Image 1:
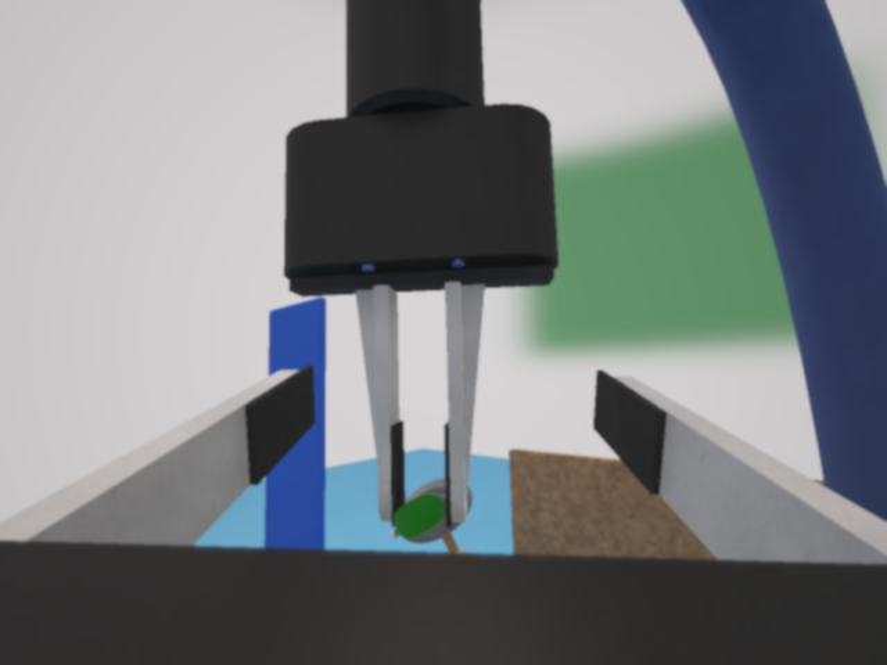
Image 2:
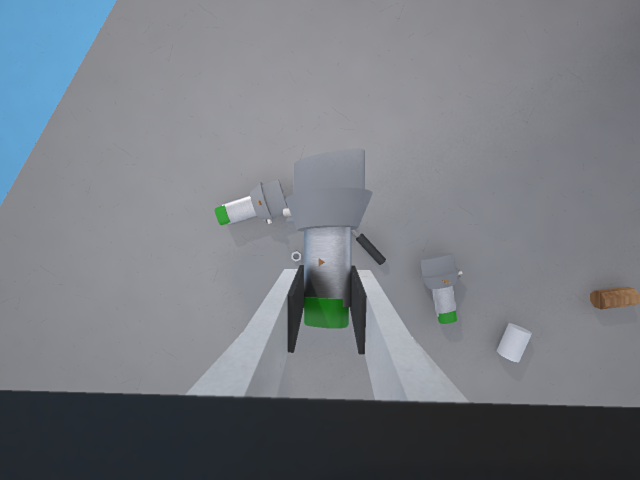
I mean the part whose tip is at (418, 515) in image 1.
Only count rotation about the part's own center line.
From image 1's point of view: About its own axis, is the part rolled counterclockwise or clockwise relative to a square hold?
Counterclockwise
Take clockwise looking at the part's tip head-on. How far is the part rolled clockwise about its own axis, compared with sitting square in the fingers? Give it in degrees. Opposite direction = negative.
-29
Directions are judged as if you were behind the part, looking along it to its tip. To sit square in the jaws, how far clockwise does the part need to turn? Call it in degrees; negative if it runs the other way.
-29
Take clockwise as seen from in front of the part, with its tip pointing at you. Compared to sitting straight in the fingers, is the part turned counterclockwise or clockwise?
Counterclockwise
